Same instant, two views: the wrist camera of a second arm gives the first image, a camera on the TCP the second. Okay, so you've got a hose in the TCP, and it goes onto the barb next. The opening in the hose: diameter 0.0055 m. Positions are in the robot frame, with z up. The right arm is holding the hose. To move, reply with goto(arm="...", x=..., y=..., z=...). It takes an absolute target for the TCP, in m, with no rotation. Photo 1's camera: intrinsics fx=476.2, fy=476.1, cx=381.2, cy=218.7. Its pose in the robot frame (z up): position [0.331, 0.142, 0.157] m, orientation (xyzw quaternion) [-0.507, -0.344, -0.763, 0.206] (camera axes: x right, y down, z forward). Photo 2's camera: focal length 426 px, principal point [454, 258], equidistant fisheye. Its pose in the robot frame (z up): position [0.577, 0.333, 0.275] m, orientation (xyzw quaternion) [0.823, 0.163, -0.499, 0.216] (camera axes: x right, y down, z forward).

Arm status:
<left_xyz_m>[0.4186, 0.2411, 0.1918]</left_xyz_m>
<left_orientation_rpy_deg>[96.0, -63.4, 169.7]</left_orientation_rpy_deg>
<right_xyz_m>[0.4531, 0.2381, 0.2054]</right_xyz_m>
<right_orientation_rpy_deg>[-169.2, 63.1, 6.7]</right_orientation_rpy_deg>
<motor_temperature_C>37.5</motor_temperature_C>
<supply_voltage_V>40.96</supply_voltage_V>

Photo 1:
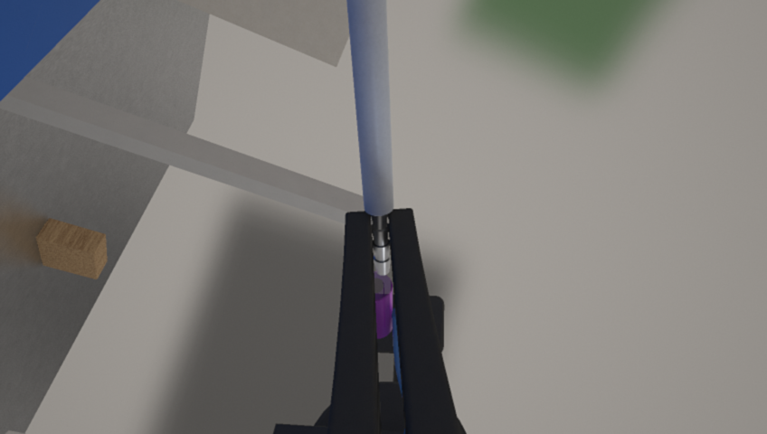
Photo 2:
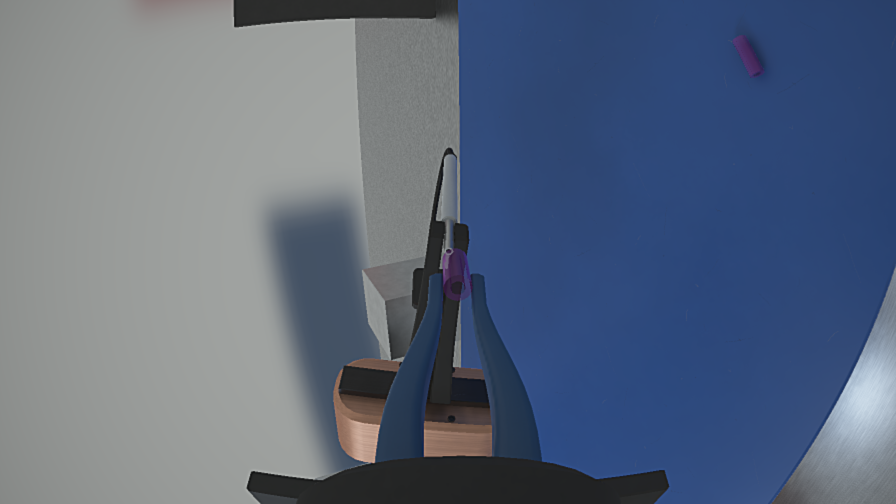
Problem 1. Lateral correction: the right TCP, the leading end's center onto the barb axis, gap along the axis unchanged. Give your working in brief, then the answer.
Now at [0.4531, 0.2381, 0.2054]
Move by [-0.0012, -0.0005, 0.0024]
x: 0.4531 - 0.0012 = 0.4519
y: 0.2381 - 0.0005 = 0.2376
z: 0.2054 + 0.0024 = 0.2078
Answer: goto(arm="right", x=0.4519, y=0.2376, z=0.2078)
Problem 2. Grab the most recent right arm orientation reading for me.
[-169.2, 63.1, 6.7]
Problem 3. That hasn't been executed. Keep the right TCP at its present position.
goto(arm="right", x=0.4531, y=0.2381, z=0.2054)
